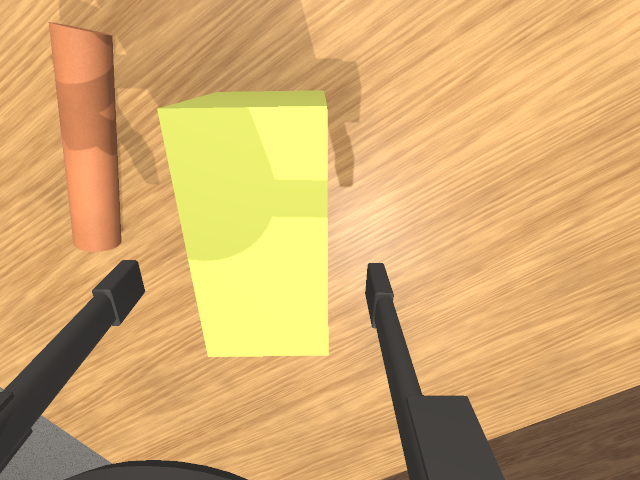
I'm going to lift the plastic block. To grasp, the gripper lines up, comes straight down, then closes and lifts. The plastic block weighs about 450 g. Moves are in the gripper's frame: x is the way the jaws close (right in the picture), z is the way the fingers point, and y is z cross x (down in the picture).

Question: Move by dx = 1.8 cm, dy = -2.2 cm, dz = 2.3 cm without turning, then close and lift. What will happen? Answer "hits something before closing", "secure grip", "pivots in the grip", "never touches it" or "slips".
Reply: secure grip
